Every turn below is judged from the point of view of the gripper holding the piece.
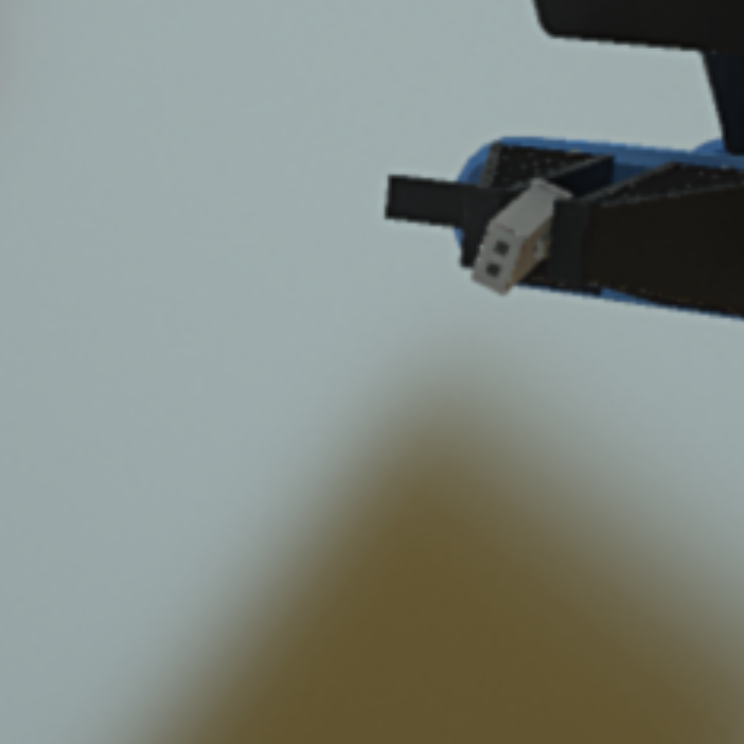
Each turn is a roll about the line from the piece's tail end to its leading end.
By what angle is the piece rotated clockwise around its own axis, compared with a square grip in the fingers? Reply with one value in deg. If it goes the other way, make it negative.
-20.7
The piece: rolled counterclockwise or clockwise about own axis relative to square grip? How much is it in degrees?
counterclockwise, 20.7°
